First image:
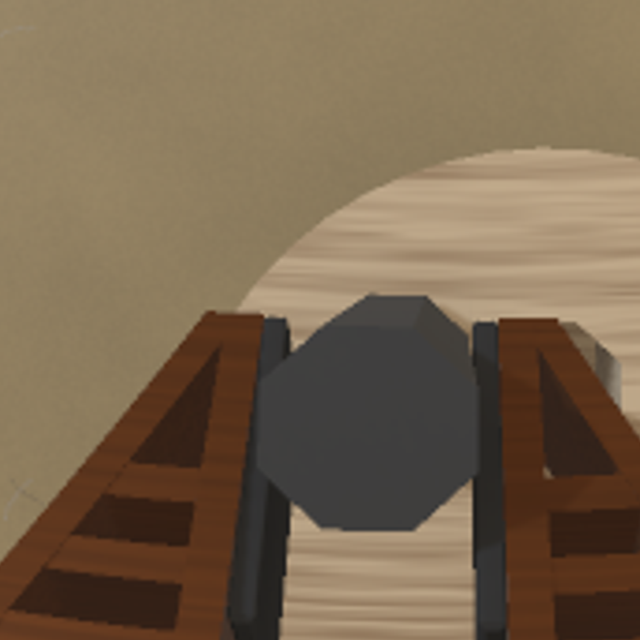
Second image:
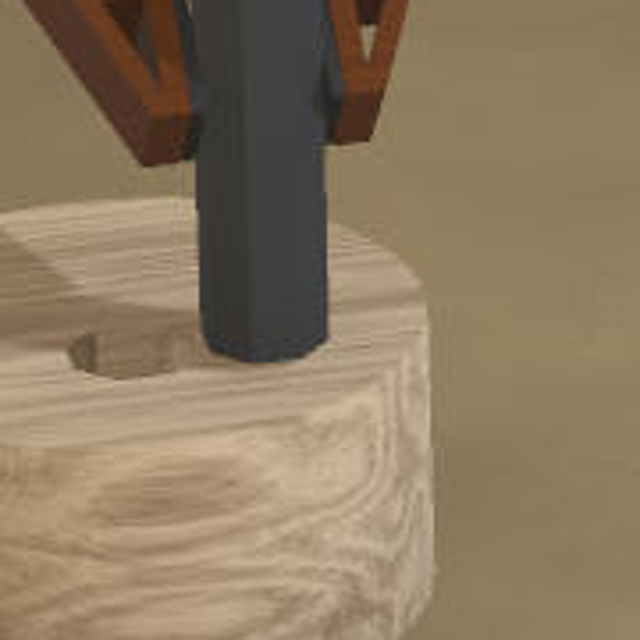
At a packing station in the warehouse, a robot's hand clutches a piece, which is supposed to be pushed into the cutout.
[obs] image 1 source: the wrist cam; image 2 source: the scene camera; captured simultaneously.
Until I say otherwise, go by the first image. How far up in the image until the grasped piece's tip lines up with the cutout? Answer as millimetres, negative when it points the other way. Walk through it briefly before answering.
Tip at (396, 362), cutout at (545, 395)
Gap along the axis ≈ 1.6 mm
Pushed straight in, it lands at (397, 360)
Its miss has a component of 36.4 px up in the image
Scale that way ≈ 10.18 px/mm
Offset = 36.4 / 10.18 = 3.6 mm
So: -3.6
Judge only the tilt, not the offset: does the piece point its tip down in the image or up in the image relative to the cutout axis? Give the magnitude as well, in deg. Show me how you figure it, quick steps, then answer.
Tip at (396, 362)
30 mm back along its center line: (380, 400)
If it were straight, that would be at (382, 417)
The difference has a component of 16.8 px up in the image
At about 13.42 px/mm, that's 16.8 / 13.42 = 1.3 mm
Its rear end leans asin(1.3 / 30) = 2° that way, so its tip points down in the image
So: 2° down
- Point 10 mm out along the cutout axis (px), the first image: (553, 413)
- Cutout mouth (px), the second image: (134, 351)
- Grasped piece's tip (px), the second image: (264, 335)
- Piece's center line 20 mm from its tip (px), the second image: (260, 166)
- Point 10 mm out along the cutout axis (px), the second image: (129, 266)
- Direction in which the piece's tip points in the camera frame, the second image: [0.07, 0.89, 0.46]
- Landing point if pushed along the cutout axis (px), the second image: (265, 349)
